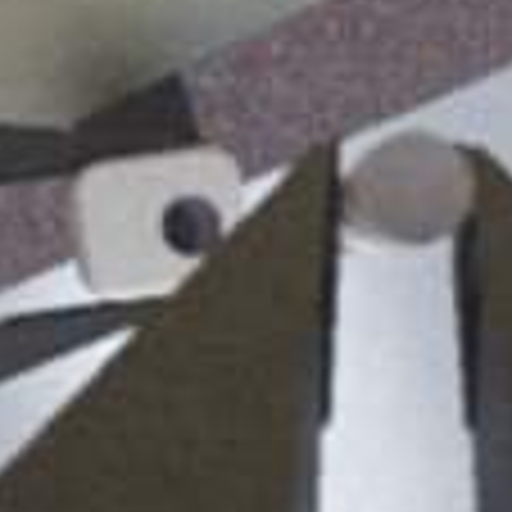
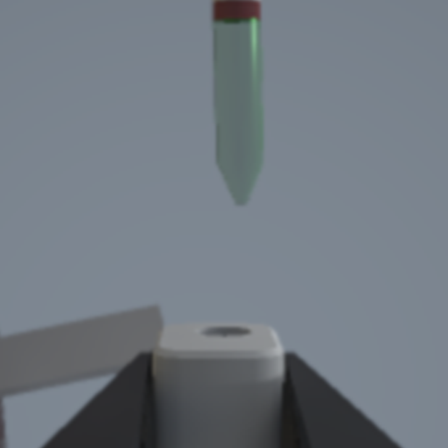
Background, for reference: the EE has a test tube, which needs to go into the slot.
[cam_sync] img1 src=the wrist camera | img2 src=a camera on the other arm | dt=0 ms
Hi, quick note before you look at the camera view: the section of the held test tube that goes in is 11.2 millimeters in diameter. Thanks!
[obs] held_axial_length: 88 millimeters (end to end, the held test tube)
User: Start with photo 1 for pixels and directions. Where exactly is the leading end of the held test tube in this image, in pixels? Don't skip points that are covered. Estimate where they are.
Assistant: [320, 228]

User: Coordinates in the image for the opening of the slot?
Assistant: [191, 225]

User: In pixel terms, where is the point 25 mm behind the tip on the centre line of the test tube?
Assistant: [339, 220]

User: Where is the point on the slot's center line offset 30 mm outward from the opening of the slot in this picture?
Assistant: [212, 219]

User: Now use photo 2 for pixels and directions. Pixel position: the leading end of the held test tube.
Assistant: [241, 203]

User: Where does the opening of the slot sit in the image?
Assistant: [223, 331]

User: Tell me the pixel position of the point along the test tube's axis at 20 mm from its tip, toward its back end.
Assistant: [239, 120]

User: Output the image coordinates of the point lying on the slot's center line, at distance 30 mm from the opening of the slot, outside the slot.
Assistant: [224, 194]

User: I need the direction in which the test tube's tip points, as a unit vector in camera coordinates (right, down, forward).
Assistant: [0.03, 0.94, 0.34]

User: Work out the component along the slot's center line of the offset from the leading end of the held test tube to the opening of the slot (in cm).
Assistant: 2.74

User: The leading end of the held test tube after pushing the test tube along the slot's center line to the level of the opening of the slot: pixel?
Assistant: [240, 316]

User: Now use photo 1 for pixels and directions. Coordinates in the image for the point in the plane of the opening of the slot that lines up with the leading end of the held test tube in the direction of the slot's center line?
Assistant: [290, 233]

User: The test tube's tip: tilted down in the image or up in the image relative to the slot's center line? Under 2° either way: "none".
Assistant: none

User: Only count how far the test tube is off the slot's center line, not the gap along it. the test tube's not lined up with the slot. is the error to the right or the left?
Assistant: to the right

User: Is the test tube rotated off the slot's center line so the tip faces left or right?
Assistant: Right

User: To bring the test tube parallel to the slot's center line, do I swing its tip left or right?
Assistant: Left

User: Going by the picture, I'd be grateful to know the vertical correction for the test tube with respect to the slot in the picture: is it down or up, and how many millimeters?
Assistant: Up, 1.2 mm

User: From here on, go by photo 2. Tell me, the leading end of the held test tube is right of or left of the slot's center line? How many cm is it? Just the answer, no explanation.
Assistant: 0.38 cm right

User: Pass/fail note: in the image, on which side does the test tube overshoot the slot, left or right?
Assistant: Right
